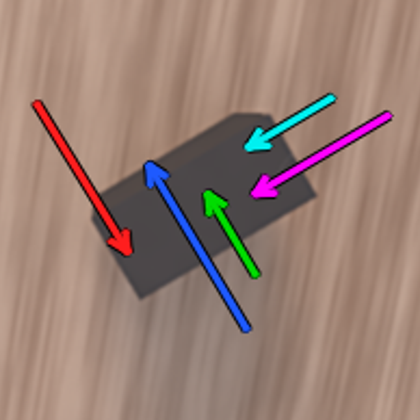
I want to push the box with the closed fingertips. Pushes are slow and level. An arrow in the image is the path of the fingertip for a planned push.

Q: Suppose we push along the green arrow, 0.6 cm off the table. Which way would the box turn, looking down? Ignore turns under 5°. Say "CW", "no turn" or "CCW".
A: CCW

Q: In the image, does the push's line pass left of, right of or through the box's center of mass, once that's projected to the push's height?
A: Right of it

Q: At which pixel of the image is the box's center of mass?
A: (192, 196)

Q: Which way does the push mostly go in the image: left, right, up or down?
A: up

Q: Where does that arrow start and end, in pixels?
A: From (255, 274) to (207, 194)
